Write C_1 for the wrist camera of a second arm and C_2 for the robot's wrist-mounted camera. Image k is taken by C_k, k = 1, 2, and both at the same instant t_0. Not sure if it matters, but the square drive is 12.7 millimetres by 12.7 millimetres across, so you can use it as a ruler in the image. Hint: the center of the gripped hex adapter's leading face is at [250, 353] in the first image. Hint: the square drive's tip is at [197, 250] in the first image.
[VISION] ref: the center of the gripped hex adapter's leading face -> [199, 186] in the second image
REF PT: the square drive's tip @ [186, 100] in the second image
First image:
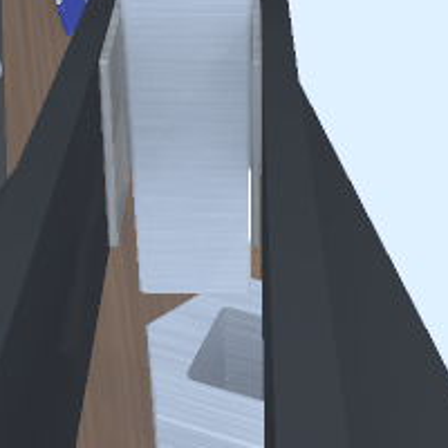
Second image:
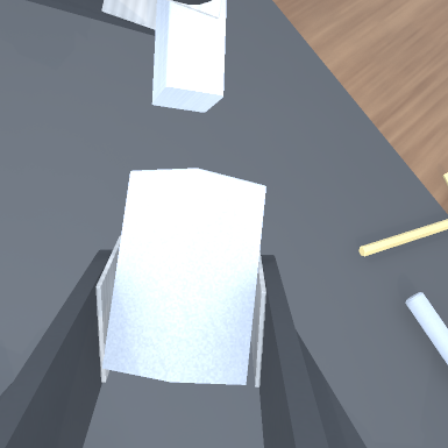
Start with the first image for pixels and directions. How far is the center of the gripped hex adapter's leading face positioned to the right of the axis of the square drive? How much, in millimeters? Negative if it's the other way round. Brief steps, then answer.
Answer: Leading end at [250, 353], square drive at [197, 250]
Gap along the axis ≈ 19.8 mm
Pushed straight on, it lands at [251, 241]
Its miss has a component of 53.9 px to the right
Scale that way ≈ 8.37 px/mm
Offset = 53.9 / 8.37 = 6.4 mm
=> 6.4
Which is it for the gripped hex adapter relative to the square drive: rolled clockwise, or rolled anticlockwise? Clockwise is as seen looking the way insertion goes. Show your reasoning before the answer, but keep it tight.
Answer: Across its leading end, its midline runs from [152, 325] to [356, 382]
Matched to the square drive, that would run from [142, 354] to [359, 351]
So it's rolled about 21° anticlockwise
=> Anticlockwise
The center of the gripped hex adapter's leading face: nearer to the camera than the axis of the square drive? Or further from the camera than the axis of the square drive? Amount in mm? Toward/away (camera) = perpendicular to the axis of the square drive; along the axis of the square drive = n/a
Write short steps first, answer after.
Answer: The first image: leading end at [250, 353], square drive at [197, 250]
The second image: leading end at [199, 186], square drive at [186, 100]
Let g be the gap along the axis, d the offset away from the first image's camera, and s the offset to the right in the first image
s ≈ 6.4 mm
In the first image it looks 12.9 mm out along the axis: 0.69 g - 0.73 d + 0.03 s = 12.9
In the second image it looks 16.9 mm out along the axis: 0.95 g + 0.1 d - 0.31 s = 16.9
Solving: g = 19.7 mm, d = 1.3 mm
=> 1.3 mm further
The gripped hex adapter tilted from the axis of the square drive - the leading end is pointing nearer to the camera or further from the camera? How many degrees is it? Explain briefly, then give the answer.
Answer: Leading end at [250, 353]
10 mm back along its center line: [252, 409]
If it were straight, that would be at [250, 403]
The difference has a component of 6.3 px nearer to the camera
At about 6.72 px/mm, that's 6.3 / 6.72 = 0.9 mm
Its tail end leans asin(0.9 / 10) = 5° that way, so its leading end points further from the camera
=> 5 degrees further
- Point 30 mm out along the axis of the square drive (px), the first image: [202, 414]
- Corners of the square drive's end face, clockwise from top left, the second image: [166, 86], [224, 95], [204, 112], [151, 104]
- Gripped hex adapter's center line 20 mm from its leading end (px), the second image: [187, 285]
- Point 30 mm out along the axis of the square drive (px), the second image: [181, 238]
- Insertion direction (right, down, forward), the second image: [0.03, -0.99, 0.11]
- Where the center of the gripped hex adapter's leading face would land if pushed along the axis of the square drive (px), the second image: [202, 92]
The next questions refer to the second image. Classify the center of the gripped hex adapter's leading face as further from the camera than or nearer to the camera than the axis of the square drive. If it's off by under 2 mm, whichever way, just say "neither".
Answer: Nearer
